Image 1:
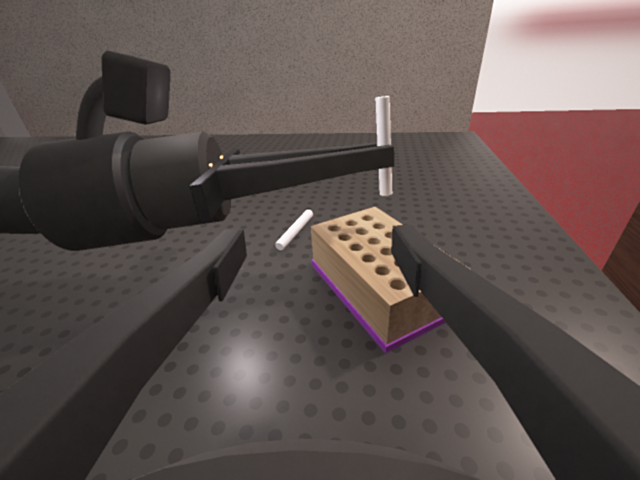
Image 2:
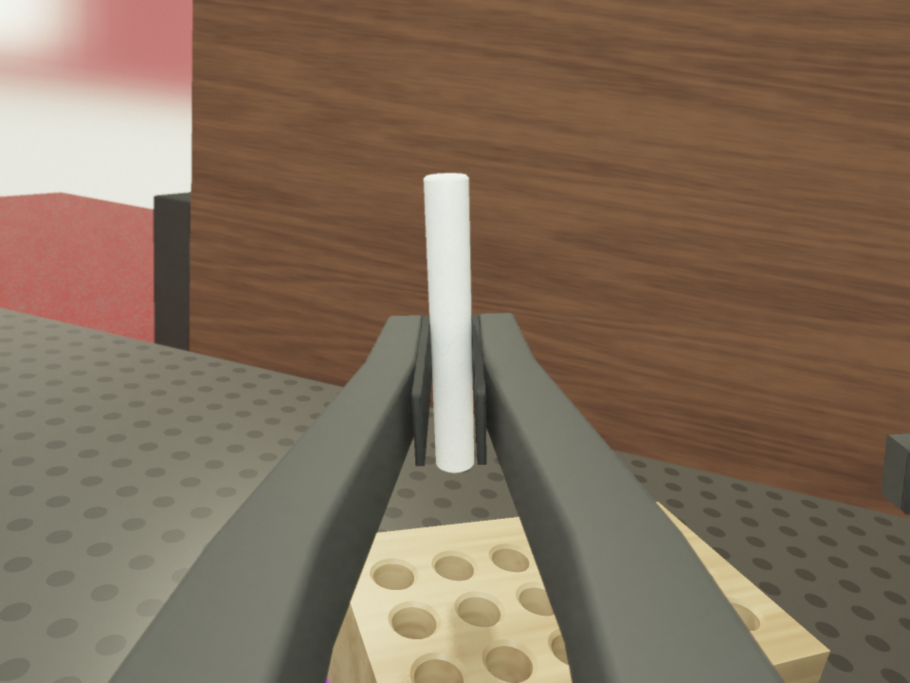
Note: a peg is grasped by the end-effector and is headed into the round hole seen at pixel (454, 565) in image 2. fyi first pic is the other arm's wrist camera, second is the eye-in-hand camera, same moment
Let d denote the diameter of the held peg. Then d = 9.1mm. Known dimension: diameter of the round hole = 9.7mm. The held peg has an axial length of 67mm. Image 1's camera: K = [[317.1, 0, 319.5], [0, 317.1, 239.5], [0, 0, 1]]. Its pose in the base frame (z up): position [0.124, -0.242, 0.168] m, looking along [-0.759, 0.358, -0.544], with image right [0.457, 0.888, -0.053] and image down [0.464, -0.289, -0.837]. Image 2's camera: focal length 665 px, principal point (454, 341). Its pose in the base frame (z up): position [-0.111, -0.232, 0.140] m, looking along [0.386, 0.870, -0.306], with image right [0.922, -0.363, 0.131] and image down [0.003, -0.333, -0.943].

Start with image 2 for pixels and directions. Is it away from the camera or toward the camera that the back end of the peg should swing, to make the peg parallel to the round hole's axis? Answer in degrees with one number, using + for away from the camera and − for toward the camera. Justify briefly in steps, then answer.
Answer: If it were straight, the peg would be seen about 62° from end-on
It's seen about 59° from end-on
Its back end leans 62 - 59 = 3° toward the camera, so its tip points away from the camera
So: 3
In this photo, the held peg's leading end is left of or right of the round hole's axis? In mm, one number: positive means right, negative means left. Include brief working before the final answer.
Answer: Tip at (455, 463), round hole at (454, 565)
Gap along the axis ≈ 24.6 mm
Pushed straight in, it lands at (442, 550)
Its miss has a component of 14.7 px left
Scale that way ≈ 4.05 px/mm
Offset = 14.7 / 4.05 = 3.6 mm
So: -3.6
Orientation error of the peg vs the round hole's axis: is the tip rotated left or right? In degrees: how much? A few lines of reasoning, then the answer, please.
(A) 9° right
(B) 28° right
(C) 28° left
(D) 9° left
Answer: Tip at (455, 463)
50 mm back along its center line: (448, 259)
If it were straight, that would be at (485, 258)
The difference has a component of 35.7 px left
At about 4.66 px/mm, that's 35.7 / 4.66 = 7.7 mm
Its back end leans asin(7.7 / 50) = 9° that way, so its tip points right
So: A
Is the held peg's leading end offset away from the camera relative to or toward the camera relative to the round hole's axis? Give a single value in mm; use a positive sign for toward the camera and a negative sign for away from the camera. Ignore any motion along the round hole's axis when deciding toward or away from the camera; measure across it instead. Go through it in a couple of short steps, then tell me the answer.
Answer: Image 2: tip at (455, 463), round hole at (454, 565)
Image 1: tip at (386, 194), round hole at (378, 225)
Let g be the gap along the axis, d the offset away from image 2's camera, and s the offset to the right in image 2
s ≈ -3.6 mm
In image 2 it looks 22.8 mm out along the axis: 0.81 g + 0.59 d + 0.01 s = 22.8
In image 1 it looks 4.2 mm across the axis (right is positive): 0.98 d + 0.2 s = 4.2
Solving: g = 24.5 mm, d = 5.0 mm
So: -5.0
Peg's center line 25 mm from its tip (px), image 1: (384, 160)
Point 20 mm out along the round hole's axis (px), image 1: (379, 202)
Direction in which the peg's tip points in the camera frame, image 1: [0.12, 0.91, 0.41]
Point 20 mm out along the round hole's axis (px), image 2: (466, 493)
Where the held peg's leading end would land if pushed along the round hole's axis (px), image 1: (384, 222)
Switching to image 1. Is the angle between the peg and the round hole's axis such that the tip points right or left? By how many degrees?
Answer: Right, 5°
